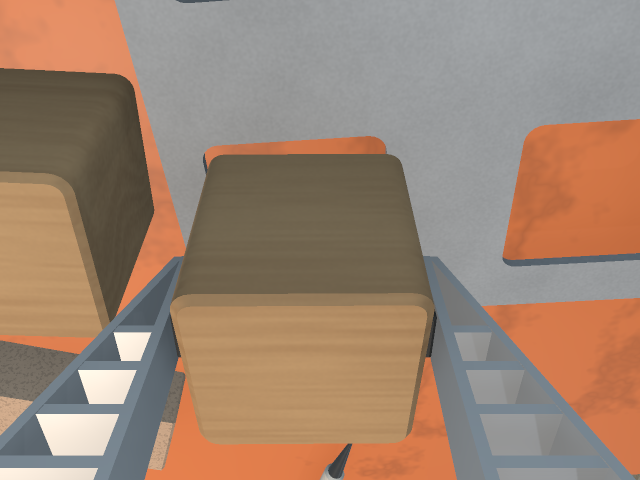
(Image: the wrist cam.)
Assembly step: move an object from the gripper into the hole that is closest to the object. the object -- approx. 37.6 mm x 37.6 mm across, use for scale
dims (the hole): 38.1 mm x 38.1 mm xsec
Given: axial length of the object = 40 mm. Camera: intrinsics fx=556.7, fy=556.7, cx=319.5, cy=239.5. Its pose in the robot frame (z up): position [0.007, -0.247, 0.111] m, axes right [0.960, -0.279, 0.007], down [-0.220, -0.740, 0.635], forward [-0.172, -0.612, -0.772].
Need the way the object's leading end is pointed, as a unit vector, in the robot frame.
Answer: [0.00, 0.00, -1.00]
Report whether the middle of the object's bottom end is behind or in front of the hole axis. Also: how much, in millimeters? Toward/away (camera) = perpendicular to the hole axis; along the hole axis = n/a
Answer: in front, 2 mm
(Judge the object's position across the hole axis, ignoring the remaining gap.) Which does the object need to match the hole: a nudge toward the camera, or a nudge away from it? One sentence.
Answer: It needs a nudge away from the camera.
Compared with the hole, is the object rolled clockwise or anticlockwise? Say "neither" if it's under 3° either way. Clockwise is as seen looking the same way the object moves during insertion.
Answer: clockwise
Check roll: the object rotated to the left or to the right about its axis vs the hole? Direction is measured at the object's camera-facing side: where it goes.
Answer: right
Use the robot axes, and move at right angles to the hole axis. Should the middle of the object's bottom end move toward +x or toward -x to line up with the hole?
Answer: -x
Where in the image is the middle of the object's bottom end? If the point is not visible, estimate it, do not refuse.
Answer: (306,228)
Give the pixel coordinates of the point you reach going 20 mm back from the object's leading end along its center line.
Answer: (305,294)
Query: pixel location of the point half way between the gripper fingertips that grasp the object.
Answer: (306,275)
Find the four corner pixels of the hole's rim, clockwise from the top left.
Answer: (199,146), (386,134), (385,273), (230,281)
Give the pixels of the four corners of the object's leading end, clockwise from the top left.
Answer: (214,156), (396,156), (383,286), (232,287)
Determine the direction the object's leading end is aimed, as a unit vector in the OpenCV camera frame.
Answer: [-0.01, -0.64, 0.77]
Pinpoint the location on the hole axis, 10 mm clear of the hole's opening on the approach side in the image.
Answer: (300,244)
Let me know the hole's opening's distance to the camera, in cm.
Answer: 12.5 cm
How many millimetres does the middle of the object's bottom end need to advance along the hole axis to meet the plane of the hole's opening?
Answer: 6 mm
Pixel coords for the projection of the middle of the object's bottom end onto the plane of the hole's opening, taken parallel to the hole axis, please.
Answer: (307,210)
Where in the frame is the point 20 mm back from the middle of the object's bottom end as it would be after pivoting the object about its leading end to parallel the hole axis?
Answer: (305,294)
